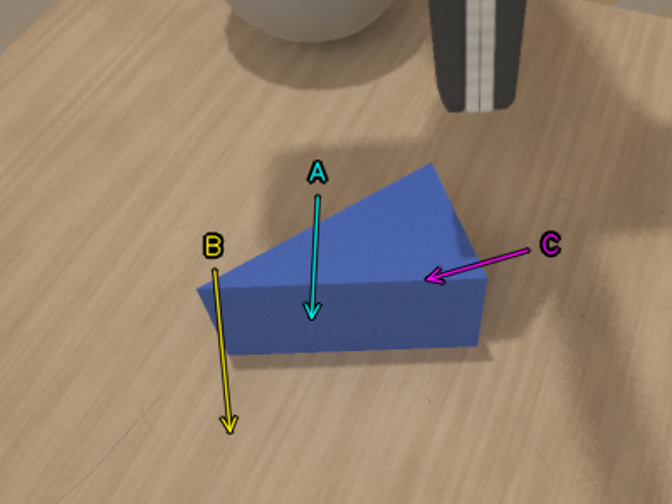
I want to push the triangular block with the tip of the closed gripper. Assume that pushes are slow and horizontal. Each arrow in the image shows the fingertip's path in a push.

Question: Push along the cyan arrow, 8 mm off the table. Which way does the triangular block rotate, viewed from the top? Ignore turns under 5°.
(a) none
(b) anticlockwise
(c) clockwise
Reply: b
